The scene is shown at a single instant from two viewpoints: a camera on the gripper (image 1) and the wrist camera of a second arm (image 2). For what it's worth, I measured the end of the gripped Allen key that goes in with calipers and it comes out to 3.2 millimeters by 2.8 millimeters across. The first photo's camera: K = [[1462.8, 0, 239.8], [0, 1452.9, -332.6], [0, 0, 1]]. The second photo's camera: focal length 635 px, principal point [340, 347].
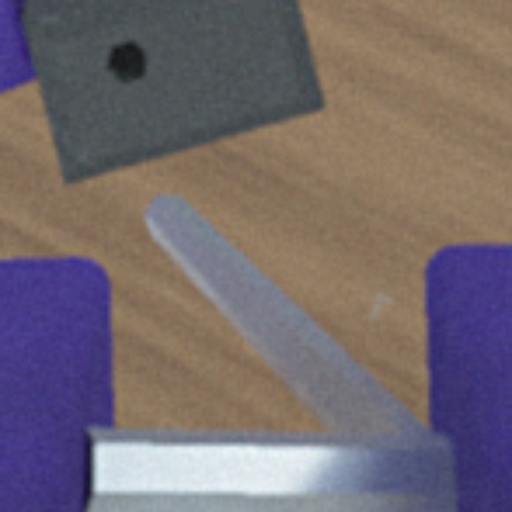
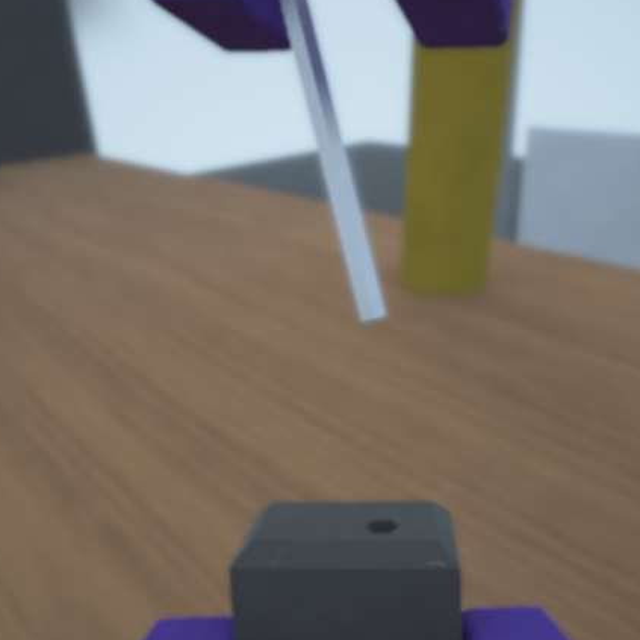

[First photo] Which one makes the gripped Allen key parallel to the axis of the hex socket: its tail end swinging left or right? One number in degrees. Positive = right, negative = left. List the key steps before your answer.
Tip at [165, 214]
30 mm back along its center line: [319, 371]
If it were straight, that would be at [204, 417]
The difference has a component of 116.5 px right
At about 19.8 px/mm, that's 116.5 / 19.8 = 5.9 mm
Its tail end leans asin(5.9 / 30) = 11° that way, so its tip points left
So: -11

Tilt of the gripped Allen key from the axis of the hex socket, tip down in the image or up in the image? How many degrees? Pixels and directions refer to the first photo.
Down, 3 degrees

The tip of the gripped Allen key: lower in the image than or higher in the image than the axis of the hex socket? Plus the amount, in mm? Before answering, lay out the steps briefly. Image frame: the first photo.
Tip at [165, 214], hex socket at [128, 61]
Gap along the axis ≈ 21.8 mm
Pushed straight in, it lands at [148, 128]
Its miss has a component of 67.0 px down in the image
Scale that way ≈ 11.82 px/mm
Offset = 67.0 / 11.82 = 5.7 mm
So: Lower, 5.7 mm

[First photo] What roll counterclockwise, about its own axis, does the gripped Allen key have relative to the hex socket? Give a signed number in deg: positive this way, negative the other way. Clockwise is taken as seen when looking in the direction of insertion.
-23

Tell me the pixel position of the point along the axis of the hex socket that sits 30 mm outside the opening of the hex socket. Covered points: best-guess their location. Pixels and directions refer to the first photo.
[146, 170]

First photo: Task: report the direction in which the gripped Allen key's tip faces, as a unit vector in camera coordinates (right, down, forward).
[-0.31, 0.09, 0.95]

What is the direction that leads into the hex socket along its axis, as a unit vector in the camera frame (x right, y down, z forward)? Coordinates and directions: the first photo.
[-0.12, 0.04, 0.99]

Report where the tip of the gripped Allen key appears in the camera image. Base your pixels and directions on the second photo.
[373, 319]

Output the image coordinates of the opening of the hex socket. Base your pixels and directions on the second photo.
[381, 526]

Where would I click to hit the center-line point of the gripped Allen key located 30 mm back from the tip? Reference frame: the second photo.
[305, 47]

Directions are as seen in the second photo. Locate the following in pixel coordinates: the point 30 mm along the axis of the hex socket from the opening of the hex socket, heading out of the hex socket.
[371, 245]

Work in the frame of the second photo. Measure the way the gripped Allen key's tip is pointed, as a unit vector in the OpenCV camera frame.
[0.25, 0.96, 0.12]

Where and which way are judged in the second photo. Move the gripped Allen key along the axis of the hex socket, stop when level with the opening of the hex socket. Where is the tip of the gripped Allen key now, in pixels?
[380, 505]
